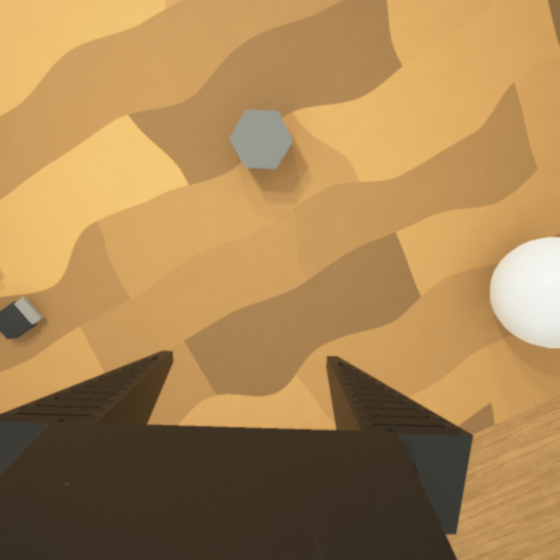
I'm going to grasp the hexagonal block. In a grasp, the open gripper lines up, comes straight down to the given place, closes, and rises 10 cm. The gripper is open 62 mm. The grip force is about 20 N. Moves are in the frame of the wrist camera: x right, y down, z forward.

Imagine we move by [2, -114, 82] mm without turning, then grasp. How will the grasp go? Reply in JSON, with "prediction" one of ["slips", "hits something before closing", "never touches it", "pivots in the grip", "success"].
{"prediction": "success"}

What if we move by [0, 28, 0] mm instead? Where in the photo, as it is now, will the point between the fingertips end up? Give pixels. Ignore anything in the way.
[250, 428]

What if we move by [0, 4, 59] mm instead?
[257, 345]

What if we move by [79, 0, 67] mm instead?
[397, 335]

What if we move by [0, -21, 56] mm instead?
[257, 299]

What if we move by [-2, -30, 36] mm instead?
[250, 284]

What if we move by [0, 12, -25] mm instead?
[244, 407]

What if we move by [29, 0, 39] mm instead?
[312, 343]

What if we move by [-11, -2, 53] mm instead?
[236, 335]
